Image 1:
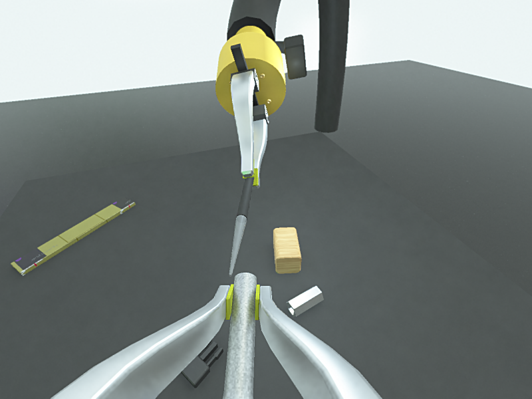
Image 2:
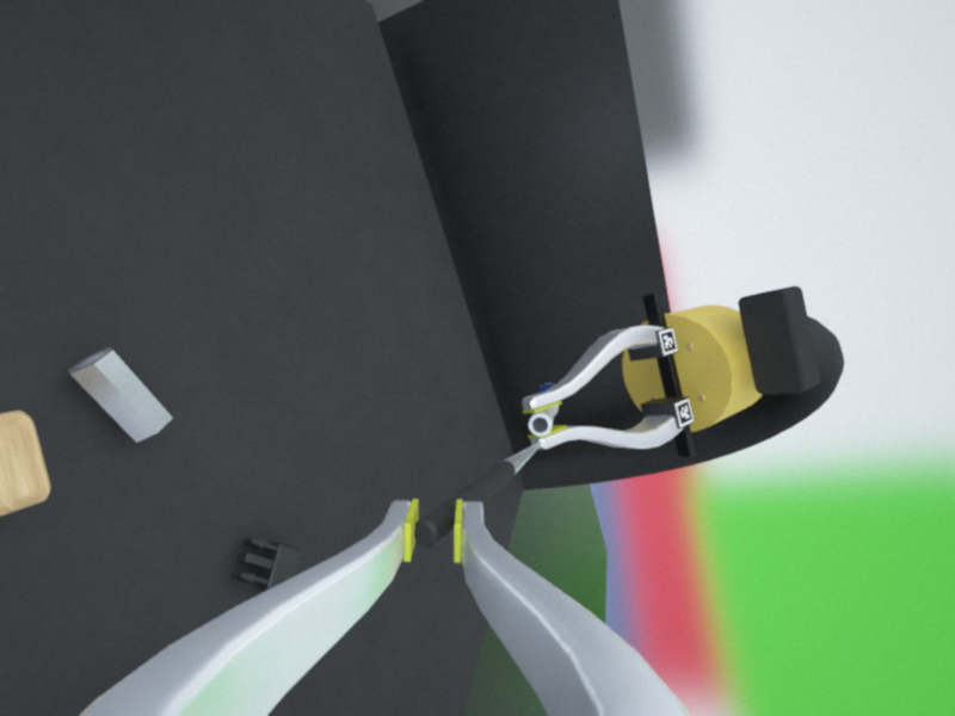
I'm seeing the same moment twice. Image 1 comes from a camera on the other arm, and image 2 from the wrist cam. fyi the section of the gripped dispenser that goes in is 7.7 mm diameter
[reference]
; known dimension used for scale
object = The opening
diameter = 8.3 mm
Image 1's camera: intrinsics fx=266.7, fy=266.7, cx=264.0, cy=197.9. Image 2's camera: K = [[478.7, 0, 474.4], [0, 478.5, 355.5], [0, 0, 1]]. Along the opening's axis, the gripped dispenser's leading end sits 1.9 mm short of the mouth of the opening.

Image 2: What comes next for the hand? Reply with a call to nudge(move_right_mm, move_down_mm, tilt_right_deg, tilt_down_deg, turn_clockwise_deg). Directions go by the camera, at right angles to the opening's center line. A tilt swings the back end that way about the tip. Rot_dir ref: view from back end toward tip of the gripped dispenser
nudge(-0.5, -8.9, 13, 0, 0)
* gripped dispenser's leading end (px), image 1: [230, 275]
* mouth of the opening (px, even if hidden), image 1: [245, 277]
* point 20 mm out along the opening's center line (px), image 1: [247, 246]
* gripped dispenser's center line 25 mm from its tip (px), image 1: [236, 244]
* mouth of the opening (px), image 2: [540, 425]
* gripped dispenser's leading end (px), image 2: [540, 443]
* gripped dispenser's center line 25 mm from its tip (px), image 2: [525, 454]
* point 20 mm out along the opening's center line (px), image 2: [537, 433]
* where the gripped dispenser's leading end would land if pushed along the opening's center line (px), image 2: [541, 442]
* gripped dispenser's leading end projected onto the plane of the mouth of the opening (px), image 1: [229, 278]
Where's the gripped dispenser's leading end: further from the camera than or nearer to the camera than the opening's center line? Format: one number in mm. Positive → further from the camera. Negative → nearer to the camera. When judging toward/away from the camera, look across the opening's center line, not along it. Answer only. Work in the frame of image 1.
2.4
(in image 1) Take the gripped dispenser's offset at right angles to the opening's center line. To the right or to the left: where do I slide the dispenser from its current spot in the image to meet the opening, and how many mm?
To the right, 8.6 mm
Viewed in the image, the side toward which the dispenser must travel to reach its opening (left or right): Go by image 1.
Right
